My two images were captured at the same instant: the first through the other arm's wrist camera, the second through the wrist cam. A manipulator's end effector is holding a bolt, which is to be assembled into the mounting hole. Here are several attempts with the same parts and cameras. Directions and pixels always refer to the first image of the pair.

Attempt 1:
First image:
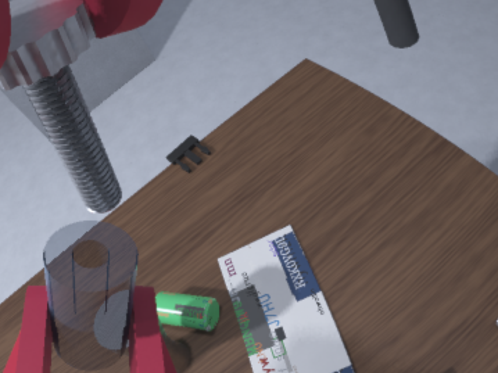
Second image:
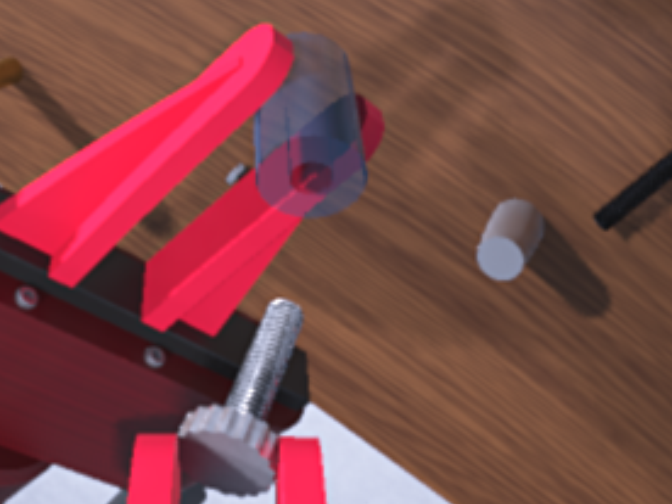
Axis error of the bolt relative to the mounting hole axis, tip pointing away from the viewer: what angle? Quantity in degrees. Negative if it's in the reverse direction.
7
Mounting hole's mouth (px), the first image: (90,253)

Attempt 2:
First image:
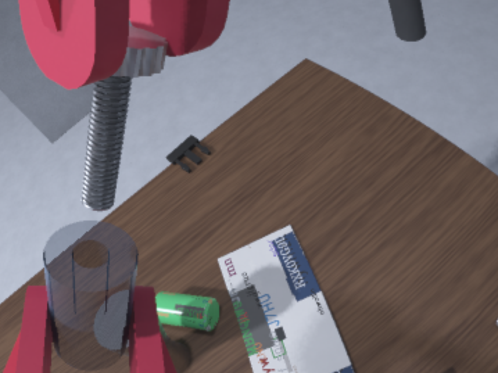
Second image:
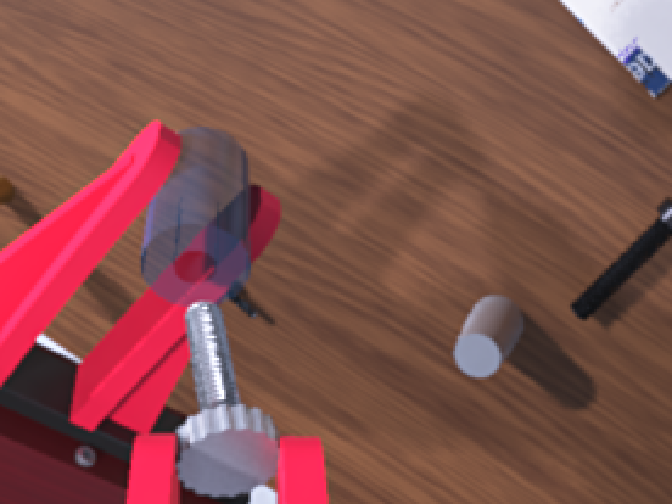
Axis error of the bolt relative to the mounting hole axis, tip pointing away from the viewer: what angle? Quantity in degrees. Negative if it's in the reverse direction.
-7
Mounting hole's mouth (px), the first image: (90,253)
